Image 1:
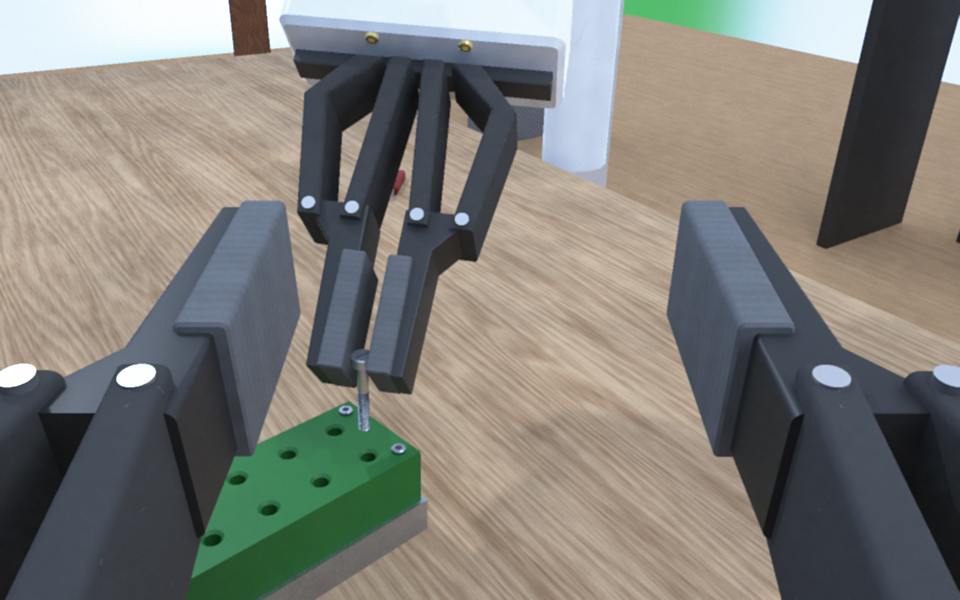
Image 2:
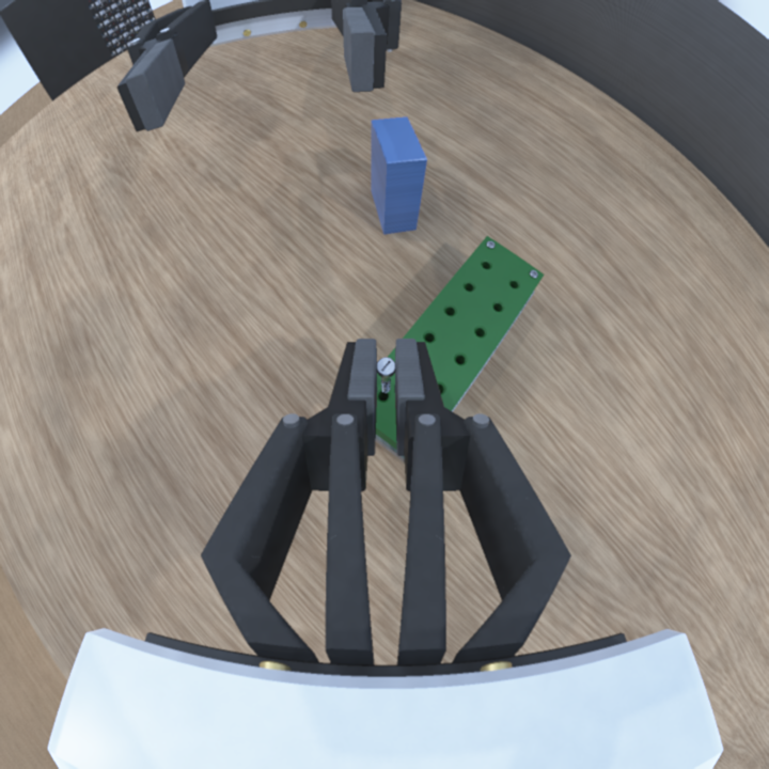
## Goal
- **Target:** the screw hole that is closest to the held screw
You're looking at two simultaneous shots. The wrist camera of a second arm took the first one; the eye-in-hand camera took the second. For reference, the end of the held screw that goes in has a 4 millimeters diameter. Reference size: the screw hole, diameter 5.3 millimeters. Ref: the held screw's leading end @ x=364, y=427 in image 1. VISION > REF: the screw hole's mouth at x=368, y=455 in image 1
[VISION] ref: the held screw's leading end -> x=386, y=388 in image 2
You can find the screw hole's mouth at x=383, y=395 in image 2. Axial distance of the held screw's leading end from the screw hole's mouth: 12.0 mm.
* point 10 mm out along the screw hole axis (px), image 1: x=367, y=432
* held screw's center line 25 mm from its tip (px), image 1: x=362, y=367
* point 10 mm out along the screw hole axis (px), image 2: x=384, y=390
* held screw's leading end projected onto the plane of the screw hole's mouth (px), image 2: x=385, y=394
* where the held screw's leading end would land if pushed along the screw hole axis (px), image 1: x=365, y=455
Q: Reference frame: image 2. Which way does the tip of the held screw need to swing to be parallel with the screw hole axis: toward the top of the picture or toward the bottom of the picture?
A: up
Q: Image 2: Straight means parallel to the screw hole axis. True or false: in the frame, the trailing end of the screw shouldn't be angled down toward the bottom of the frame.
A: False
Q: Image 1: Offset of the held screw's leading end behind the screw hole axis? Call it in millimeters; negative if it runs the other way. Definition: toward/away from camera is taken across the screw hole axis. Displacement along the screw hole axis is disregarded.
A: 0
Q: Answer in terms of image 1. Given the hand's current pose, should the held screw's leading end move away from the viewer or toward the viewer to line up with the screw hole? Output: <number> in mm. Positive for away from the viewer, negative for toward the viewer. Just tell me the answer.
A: 0
